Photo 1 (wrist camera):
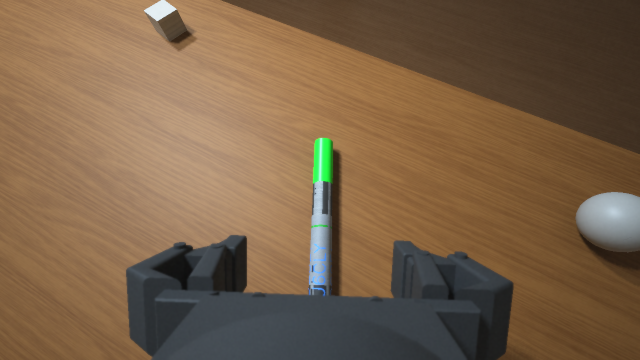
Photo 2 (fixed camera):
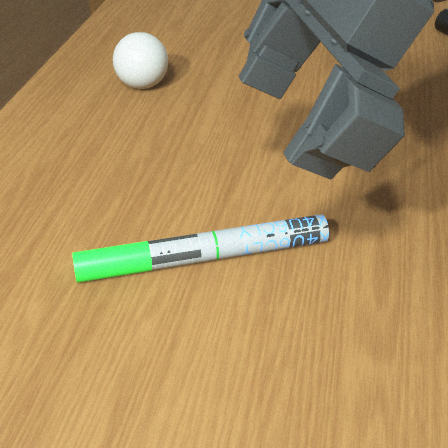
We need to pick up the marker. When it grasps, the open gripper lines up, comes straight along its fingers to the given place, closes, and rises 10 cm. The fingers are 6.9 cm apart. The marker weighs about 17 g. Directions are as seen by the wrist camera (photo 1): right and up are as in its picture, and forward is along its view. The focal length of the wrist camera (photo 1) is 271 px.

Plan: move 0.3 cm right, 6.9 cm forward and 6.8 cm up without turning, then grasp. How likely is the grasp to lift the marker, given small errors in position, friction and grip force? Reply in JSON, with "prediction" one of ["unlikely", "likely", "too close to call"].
{"prediction": "unlikely"}
